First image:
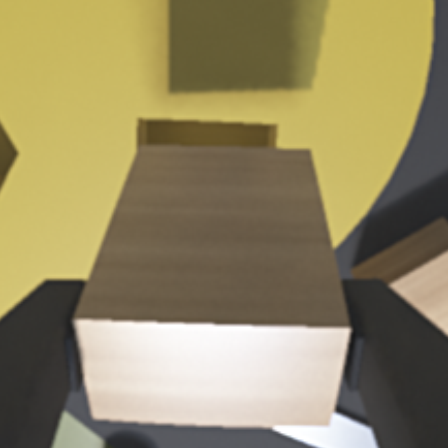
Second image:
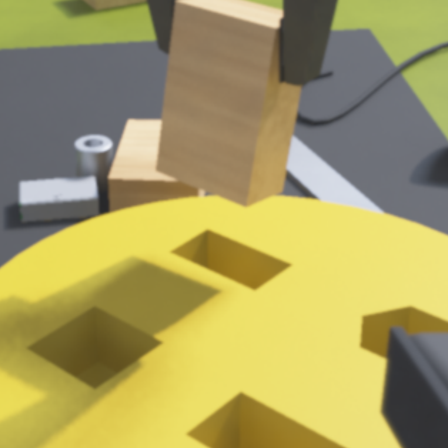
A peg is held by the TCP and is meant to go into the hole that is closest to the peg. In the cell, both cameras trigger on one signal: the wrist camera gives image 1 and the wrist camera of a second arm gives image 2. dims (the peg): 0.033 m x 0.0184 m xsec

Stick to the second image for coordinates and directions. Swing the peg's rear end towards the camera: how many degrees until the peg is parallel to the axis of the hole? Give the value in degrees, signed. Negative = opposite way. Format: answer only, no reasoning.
6
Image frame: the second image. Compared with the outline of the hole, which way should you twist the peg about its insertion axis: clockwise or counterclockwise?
Twist it clockwise.
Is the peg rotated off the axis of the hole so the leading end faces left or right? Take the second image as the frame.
Left
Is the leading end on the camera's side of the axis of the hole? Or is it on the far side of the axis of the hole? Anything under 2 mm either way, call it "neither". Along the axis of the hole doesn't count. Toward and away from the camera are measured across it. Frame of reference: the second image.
neither
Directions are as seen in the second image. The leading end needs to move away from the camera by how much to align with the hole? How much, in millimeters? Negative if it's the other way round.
-1
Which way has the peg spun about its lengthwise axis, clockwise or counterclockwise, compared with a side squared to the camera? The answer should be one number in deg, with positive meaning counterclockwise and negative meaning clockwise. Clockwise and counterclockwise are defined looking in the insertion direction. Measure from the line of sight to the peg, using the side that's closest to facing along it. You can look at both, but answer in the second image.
-33
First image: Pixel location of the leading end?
[224, 189]
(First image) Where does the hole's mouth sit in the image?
[205, 158]
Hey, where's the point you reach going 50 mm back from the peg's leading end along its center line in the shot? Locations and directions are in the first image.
[210, 373]
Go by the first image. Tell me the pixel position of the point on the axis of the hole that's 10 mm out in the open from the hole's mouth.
[205, 171]
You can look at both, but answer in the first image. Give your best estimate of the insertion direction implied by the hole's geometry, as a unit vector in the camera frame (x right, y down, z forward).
[0.01, -0.39, 0.92]
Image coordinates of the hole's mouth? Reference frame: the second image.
[230, 258]
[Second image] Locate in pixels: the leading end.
[218, 181]
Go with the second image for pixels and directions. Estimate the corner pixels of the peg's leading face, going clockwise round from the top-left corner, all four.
[155, 171], [192, 157], [282, 192], [246, 207]
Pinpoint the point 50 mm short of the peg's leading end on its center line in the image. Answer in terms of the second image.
[243, 13]
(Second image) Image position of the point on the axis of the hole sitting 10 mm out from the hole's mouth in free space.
[230, 230]
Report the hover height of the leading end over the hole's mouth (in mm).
26 mm
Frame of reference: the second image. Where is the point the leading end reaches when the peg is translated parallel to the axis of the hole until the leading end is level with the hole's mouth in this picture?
[217, 255]
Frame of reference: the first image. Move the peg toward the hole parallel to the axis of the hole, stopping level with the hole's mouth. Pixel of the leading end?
[222, 154]
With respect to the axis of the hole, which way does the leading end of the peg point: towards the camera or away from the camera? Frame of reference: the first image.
Towards
